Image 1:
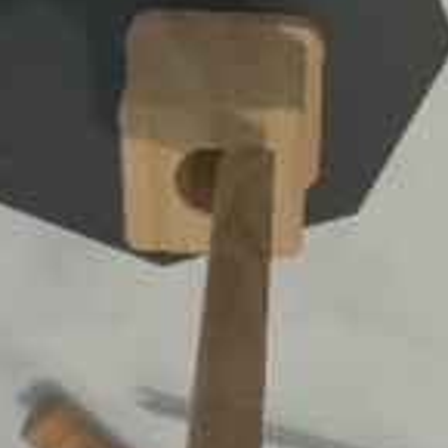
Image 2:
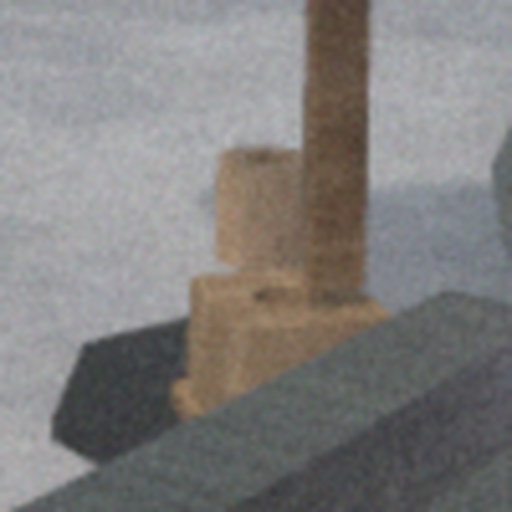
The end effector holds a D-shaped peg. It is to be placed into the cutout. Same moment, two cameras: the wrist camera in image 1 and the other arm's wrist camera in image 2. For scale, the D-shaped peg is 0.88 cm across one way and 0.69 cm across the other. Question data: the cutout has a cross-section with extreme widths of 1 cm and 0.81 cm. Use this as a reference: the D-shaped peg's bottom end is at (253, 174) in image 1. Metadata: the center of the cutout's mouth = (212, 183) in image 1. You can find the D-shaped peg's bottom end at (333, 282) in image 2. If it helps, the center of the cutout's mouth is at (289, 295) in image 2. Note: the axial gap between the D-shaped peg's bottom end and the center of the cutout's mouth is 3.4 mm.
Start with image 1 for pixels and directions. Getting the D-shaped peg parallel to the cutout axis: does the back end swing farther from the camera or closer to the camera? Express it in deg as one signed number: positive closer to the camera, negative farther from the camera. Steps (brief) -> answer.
If it were straight, the D-shaped peg would be seen about 37° from end-on
It's seen about 40° from end-on
Its back end leans 40 - 37 = 3° farther from the camera, so its tip points closer to the camera
=> 3
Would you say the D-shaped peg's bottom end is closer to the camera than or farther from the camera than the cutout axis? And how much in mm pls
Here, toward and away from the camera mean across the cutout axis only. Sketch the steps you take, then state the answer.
Image 1: tip at (253, 174), cutout at (212, 183)
Image 2: tip at (333, 282), cutout at (289, 295)
Let g be the gap along the axis, d the offset away from image 1's camera, and s the offset to the right in image 1
s ≈ 5.0 mm
In image 1 it looks -1.8 mm out along the axis: 0.61 g + 0.79 d - 0.02 s = -1.8
In image 2 it looks 2.0 mm out along the axis: 0.95 g - 0.09 d - 0.31 s = 2.0
Solving: g = 3.3 mm, d = -4.7 mm
=> Closer, 4.7 mm
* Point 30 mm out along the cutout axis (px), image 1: (183, 369)
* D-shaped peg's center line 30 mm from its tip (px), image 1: (239, 378)
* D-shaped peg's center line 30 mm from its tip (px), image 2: (336, 69)
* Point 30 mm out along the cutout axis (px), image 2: (299, 85)
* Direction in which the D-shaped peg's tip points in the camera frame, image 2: [0.03, 0.91, 0.41]
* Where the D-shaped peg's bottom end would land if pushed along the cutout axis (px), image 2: (332, 305)
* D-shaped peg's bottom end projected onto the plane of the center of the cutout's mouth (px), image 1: (255, 157)
